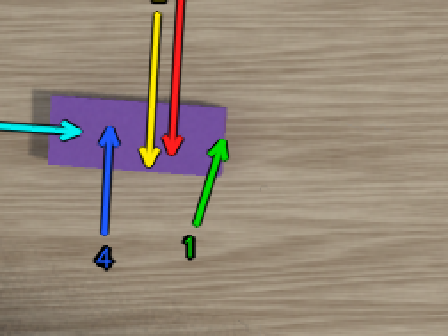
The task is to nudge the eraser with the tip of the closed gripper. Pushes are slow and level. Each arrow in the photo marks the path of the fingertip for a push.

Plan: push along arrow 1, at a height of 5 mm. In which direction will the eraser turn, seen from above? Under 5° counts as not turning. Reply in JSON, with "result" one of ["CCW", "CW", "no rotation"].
{"result": "CCW"}
